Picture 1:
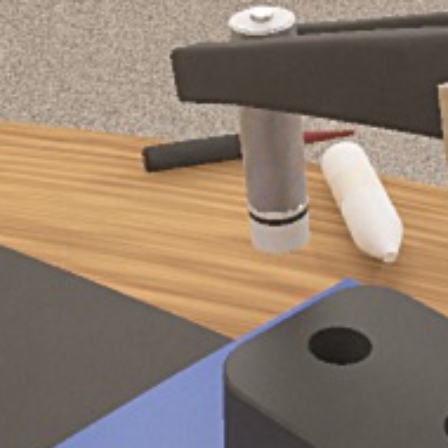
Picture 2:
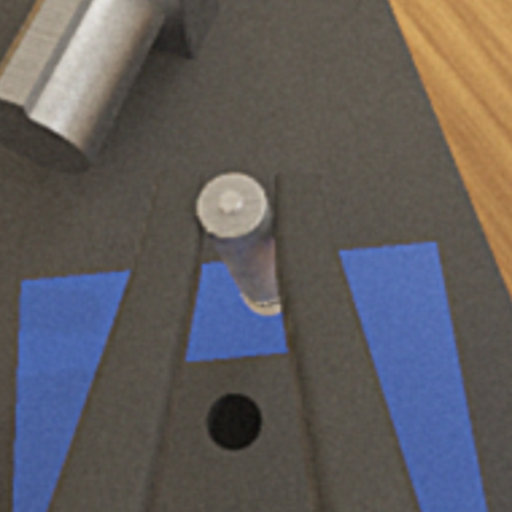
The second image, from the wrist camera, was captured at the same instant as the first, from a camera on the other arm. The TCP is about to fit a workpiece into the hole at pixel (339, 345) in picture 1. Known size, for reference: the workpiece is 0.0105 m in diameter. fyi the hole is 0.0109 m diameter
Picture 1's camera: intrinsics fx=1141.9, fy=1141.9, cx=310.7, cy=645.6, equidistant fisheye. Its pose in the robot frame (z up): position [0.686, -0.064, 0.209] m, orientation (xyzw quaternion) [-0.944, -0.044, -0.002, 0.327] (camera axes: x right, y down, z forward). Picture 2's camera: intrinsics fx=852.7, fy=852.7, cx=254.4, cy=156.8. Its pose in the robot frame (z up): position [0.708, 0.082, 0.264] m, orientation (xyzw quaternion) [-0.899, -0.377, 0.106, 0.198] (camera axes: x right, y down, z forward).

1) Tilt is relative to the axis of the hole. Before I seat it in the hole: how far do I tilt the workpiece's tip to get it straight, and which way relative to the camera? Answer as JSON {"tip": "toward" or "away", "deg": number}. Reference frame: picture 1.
{"tip": "toward", "deg": 4.1}

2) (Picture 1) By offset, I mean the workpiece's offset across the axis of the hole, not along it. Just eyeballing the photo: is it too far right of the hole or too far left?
It's too far left.

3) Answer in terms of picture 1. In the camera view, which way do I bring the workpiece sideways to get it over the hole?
To the right

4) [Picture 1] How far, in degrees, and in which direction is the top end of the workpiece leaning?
4.7° to the left

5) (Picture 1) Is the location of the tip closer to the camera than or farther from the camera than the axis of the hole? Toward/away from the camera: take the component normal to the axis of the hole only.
Farther

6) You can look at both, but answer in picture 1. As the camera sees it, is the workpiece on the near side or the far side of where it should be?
the far side
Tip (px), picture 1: (280, 238)
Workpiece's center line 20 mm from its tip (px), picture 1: (272, 144)
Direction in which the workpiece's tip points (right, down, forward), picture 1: [0.05, 0.56, 0.83]
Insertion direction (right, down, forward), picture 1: [-0.03, 0.62, 0.79]
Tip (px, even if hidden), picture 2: (269, 289)
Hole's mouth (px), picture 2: (234, 421)
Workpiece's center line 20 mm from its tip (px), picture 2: (254, 256)
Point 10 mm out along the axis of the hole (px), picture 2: (230, 412)
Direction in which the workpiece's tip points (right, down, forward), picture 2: [0.15, 0.43, 0.89]
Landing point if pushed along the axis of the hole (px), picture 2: (270, 299)
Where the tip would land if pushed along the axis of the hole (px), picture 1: (280, 270)

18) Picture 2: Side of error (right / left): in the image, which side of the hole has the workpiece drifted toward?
Right

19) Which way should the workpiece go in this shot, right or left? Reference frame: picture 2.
It should go left.
